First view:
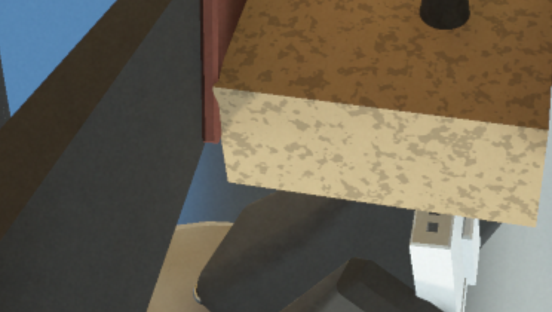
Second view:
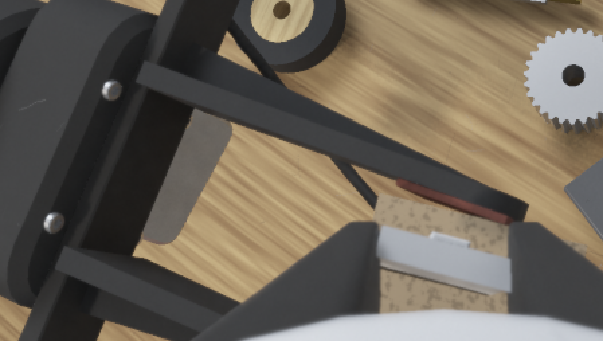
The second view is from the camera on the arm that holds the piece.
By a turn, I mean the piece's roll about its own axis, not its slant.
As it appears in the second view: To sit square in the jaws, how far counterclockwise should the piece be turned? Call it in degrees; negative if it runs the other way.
14

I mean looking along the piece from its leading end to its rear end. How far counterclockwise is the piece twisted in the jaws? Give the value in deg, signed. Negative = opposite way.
14

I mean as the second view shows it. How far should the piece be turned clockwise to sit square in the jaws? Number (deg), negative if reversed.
-14

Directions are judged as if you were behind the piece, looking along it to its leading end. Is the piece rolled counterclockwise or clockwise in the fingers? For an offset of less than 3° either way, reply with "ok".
Clockwise
